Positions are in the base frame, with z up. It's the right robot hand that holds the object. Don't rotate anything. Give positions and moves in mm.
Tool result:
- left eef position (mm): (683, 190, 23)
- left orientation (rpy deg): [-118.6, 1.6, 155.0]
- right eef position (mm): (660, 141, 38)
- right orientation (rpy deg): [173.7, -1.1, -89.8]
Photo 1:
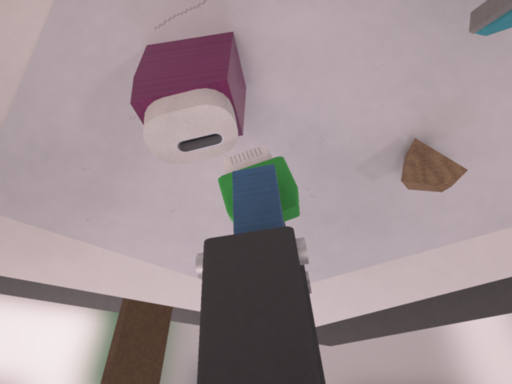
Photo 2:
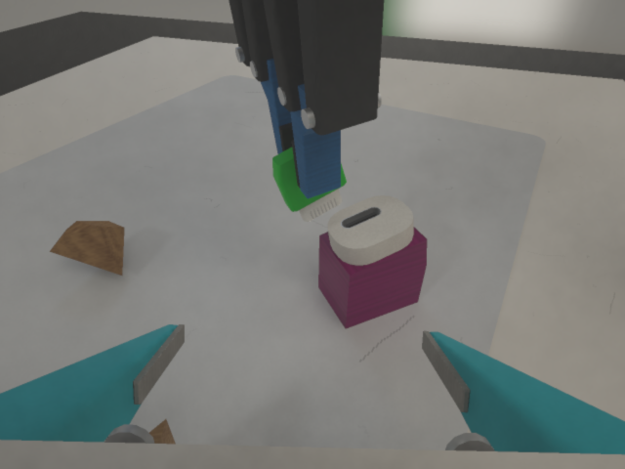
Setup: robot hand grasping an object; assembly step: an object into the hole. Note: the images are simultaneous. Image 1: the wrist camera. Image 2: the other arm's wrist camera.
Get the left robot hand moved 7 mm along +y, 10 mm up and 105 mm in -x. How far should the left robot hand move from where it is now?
(-105, 7, 10)
